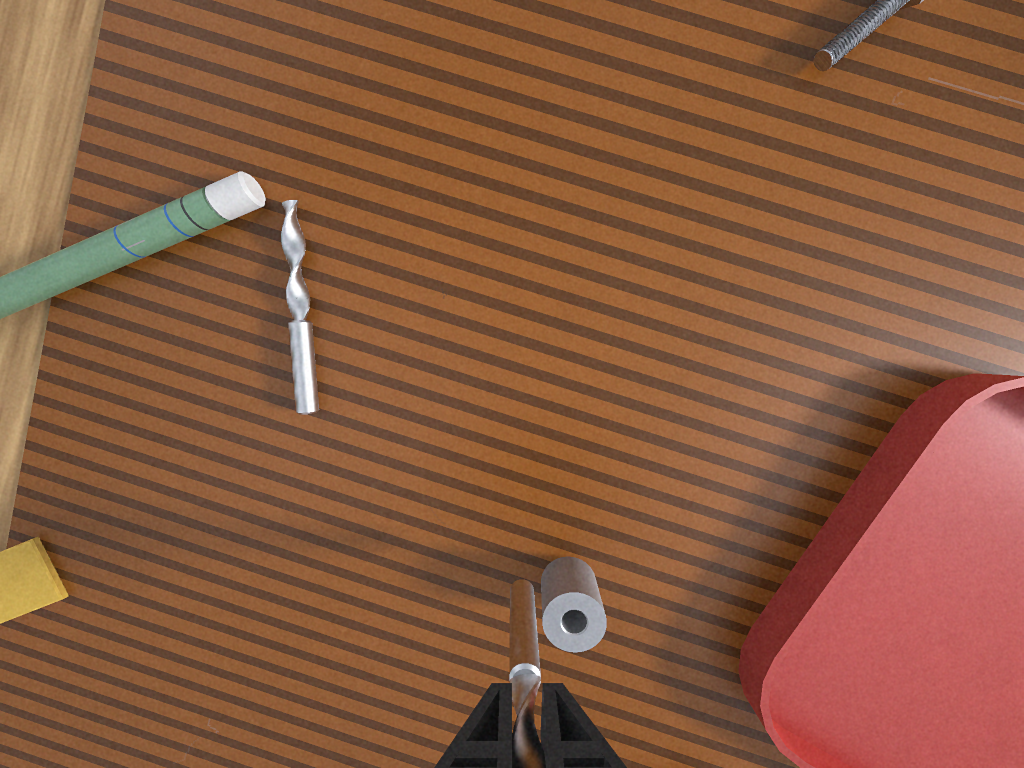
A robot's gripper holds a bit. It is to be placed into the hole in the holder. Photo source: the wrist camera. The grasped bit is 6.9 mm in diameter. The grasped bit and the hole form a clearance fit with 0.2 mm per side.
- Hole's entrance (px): (574, 622)
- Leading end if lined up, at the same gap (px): (574, 623)
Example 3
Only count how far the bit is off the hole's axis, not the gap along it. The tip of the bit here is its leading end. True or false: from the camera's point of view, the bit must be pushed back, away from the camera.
True
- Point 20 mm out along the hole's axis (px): (582, 679)
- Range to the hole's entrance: 13.7 cm
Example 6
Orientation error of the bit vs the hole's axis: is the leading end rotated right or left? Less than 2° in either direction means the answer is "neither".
Left
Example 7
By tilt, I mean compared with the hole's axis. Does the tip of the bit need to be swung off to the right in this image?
Yes.
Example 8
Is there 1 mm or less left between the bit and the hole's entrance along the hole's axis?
Yes
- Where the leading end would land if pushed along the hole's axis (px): (521, 587)
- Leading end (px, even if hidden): (521, 588)
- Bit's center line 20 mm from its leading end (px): (523, 643)
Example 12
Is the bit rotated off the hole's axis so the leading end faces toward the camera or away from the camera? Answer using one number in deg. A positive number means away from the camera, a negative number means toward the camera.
-3
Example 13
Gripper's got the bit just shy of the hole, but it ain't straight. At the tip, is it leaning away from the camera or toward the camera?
Toward
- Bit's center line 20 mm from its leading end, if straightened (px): (519, 638)
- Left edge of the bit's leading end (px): (512, 589)
